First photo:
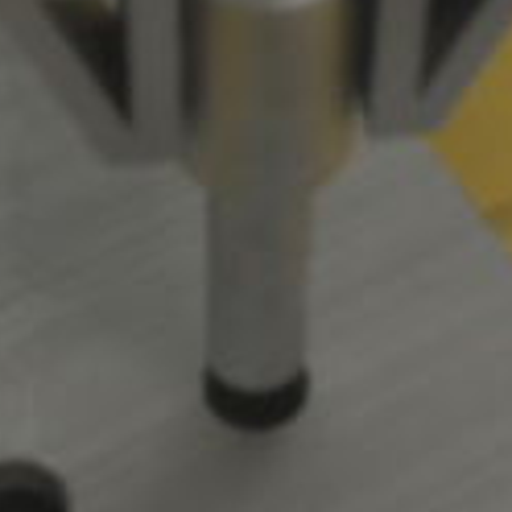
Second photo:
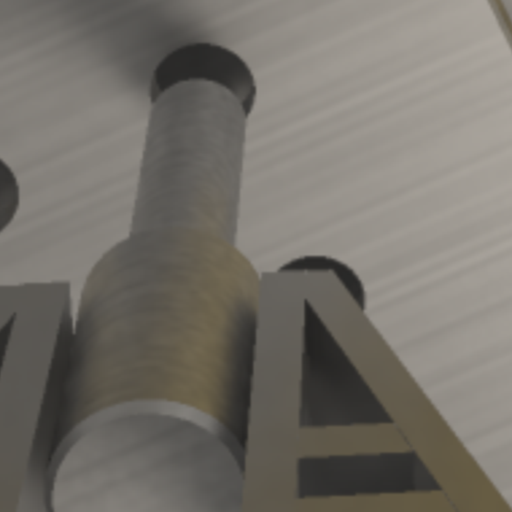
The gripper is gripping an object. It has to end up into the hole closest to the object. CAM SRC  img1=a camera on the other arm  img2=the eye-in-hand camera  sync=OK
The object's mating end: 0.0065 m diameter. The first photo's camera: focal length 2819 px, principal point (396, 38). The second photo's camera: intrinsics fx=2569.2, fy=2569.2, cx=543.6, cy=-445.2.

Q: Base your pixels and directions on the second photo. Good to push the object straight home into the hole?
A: Yes. It's lined up and straight, so slide it straight in.

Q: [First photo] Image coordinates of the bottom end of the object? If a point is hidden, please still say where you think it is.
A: (255, 353)

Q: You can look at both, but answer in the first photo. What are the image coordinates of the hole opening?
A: (256, 384)

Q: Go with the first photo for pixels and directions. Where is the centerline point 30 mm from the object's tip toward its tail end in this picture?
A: (264, 67)

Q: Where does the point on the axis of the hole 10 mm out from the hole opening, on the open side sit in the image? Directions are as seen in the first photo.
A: (258, 300)

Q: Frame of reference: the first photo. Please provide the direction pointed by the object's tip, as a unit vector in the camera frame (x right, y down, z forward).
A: [-0.05, 0.63, 0.77]

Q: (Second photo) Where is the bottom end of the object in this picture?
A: (198, 118)

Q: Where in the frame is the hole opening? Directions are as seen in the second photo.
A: (202, 91)

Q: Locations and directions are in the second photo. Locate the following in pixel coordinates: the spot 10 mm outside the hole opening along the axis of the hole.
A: (193, 160)

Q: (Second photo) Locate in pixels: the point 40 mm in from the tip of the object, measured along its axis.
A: (152, 471)

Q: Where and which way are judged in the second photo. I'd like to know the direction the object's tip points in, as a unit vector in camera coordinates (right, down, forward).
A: [-0.07, -0.25, 0.96]

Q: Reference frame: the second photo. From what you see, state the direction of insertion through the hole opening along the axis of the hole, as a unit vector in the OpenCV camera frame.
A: [-0.07, -0.25, 0.97]

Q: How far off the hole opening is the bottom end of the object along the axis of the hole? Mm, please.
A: 3.9 mm

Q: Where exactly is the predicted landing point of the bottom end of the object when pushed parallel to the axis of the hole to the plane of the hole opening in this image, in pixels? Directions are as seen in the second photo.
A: (201, 92)

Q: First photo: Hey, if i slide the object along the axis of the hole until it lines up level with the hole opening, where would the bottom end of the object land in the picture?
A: (254, 385)

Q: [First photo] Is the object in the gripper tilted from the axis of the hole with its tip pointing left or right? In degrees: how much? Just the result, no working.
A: 0°
